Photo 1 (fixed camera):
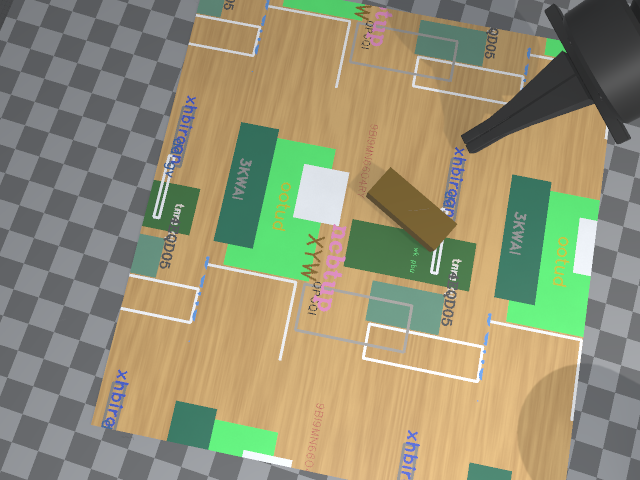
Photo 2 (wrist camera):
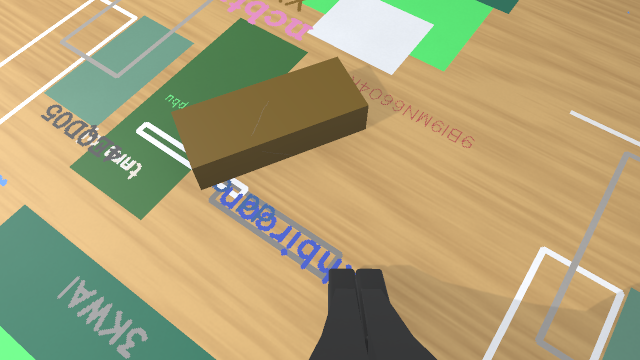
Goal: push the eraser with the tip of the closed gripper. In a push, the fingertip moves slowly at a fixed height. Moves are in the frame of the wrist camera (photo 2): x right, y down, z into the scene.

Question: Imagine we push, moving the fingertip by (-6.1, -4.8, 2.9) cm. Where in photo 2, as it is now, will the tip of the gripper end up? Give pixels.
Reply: (161, 122)

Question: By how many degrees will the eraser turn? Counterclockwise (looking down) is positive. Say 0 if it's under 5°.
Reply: -38
